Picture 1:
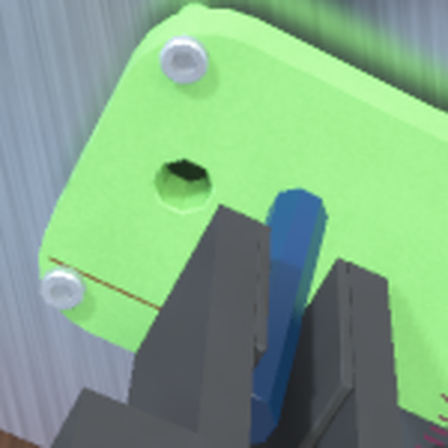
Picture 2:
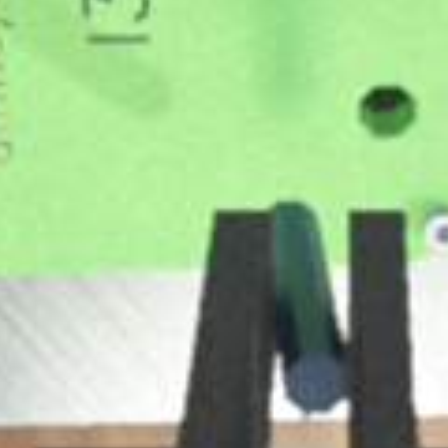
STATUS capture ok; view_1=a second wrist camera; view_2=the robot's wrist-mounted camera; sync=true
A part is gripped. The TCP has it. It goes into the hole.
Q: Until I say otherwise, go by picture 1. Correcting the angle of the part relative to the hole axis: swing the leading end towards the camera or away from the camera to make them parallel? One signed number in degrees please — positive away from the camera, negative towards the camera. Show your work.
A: If it were straight, the part would be seen about 31° from end-on
It's seen about 34° from end-on
Its rear end leans 34 - 31 = 3° away from the camera, so its leading end points towards the camera
Answer: 3

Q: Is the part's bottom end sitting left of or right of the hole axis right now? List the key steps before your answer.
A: Leading end at (298, 212), hole at (183, 186)
Gap along the axis ≈ 10.8 mm
Pushed straight in, it lands at (304, 168)
Its miss has a component of 115.3 px right
Scale that way ≈ 7.69 px/mm
Offset = 115.3 / 7.69 = 15.0 mm
Answer: right

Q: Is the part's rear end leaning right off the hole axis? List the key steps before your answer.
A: Leading end at (298, 212)
30 mm back along its center line: (255, 366)
If it were straight, that would be at (280, 360)
The difference has a component of 23.2 px left
At about 9.46 px/mm, that's 23.2 / 9.46 = 2.5 mm
Its rear end leans asin(2.5 / 30) = 5° that way, so its leading end points right
Answer: no

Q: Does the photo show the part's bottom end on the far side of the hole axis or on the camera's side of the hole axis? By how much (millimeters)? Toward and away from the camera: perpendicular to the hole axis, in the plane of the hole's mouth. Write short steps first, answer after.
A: Picture 1: leading end at (298, 212), hole at (183, 186)
Picture 2: leading end at (289, 224), hole at (386, 110)
Let g be the gap along the axis, d the offset away from picture 1's camera, and s the offset to the right in picture 1
s ≈ 15.0 mm
In picture 1 it looks -0.5 mm out along the axis: 0.52 g + 0.85 d - 0.06 s = -0.5
In picture 2 it looks 12.0 mm out along the axis: 0.42 g - 0.9 d + 0.13 s = 12.0
Solving: g = 10.8 mm, d = -6.1 mm
Answer: camera's side, 6.1 mm
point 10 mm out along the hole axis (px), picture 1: (172, 227)
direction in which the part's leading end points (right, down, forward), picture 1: [0.15, -0.49, 0.86]
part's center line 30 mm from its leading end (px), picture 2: (309, 344)
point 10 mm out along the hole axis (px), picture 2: (392, 144)
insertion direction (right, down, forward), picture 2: [-0.04, -0.41, 0.91]
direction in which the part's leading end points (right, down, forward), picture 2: [-0.11, -0.34, 0.93]
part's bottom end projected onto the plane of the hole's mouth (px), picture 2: (289, 184)

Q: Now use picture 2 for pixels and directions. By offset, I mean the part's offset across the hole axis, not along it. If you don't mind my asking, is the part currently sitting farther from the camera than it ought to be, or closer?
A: farther
